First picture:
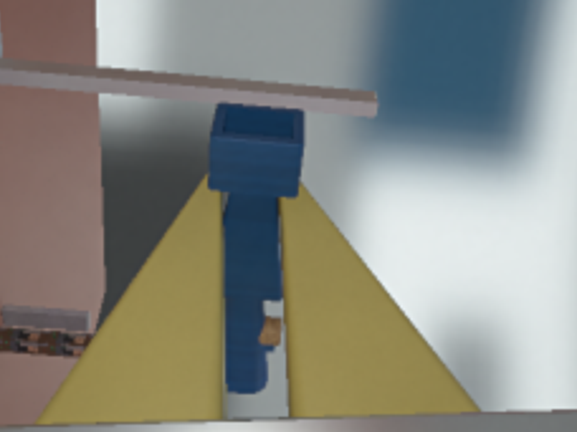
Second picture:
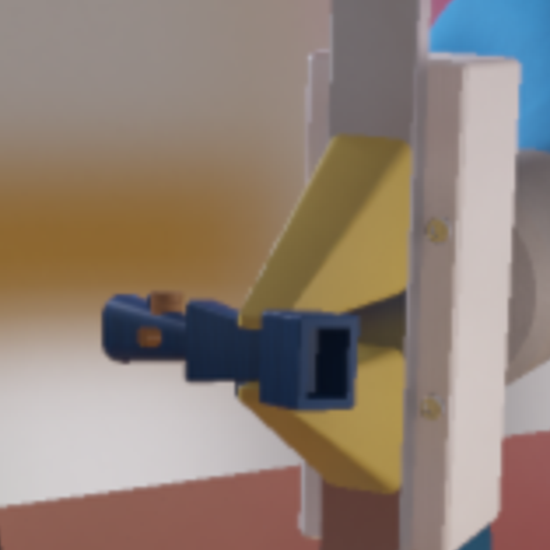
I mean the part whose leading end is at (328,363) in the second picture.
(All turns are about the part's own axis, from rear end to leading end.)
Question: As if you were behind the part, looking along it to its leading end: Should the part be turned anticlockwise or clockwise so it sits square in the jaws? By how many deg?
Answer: clockwise, 5 deg
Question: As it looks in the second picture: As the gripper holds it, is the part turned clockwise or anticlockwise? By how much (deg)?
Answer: clockwise, 5 deg
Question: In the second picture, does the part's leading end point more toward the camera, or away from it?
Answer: toward
